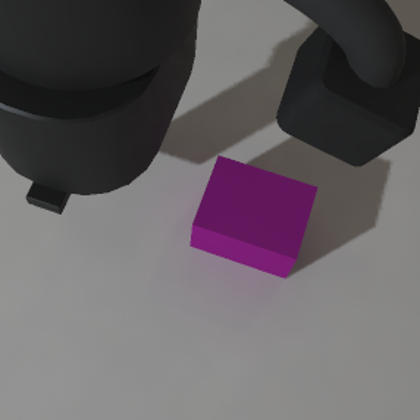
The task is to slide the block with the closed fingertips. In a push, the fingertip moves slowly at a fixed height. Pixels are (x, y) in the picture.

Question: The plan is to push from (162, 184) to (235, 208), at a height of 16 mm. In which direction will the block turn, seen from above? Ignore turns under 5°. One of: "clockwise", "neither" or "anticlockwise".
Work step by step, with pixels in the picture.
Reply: In the picture, it goes mostly right.
The center of mass is at (252, 217).
The push's line passes through the center of mass.
Pushing right, through the center of mass, slides it with almost no turn.
Answer: neither
